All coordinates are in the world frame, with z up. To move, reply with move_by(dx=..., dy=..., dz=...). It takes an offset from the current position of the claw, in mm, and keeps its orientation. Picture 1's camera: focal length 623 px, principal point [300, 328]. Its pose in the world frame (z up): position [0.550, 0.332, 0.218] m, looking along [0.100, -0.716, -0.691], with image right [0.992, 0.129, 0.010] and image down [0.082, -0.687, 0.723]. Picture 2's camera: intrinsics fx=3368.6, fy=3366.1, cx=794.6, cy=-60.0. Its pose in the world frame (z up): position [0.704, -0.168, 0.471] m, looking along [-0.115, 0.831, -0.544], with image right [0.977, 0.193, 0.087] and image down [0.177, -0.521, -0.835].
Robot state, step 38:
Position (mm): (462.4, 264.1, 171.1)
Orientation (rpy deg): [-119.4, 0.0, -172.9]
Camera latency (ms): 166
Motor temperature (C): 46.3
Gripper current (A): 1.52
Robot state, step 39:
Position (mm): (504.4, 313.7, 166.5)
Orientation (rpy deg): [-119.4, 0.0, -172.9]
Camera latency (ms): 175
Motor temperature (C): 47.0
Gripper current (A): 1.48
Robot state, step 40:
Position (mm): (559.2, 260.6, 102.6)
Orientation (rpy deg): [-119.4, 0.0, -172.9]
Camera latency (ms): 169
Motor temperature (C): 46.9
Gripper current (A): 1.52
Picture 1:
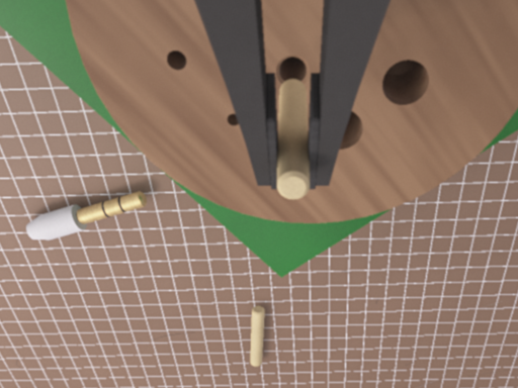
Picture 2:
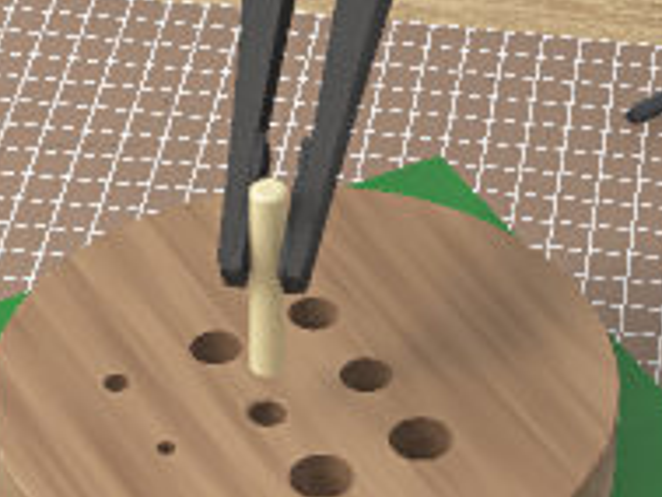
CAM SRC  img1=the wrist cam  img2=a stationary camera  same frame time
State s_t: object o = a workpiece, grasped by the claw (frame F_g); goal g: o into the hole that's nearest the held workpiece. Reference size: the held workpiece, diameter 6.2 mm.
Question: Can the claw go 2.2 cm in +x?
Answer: move_by(dx=22.0, dy=0.0, dz=0.0)

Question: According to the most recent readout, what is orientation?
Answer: [-119.4, 0.0, -172.9]

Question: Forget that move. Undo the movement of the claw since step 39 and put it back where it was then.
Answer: move_by(dx=-54.8, dy=53.1, dz=63.9)
